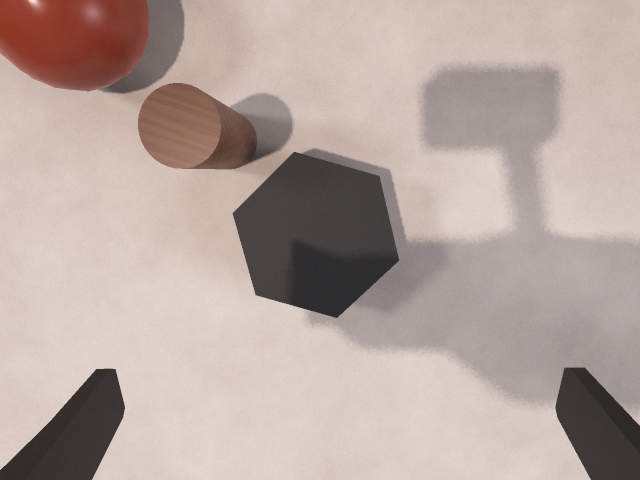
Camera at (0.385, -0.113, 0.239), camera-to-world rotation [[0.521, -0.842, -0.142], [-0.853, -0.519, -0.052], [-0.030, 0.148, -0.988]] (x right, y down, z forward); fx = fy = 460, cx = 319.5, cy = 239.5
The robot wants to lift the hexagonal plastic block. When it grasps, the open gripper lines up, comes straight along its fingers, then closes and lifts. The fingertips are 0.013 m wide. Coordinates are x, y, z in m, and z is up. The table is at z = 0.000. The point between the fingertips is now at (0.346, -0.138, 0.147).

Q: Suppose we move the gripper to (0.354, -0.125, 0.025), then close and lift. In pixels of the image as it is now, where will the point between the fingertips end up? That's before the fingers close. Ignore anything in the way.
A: (319, 241)

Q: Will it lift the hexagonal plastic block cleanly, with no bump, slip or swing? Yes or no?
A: Yes

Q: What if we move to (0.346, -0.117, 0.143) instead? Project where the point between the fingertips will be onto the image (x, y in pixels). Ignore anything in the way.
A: (256, 332)

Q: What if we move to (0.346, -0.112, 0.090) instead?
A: (271, 270)

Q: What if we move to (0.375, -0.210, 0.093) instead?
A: (570, 353)

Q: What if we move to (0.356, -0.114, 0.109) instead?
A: (284, 260)

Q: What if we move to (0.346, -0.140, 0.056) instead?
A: (340, 287)

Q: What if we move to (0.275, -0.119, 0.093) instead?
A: (181, 451)
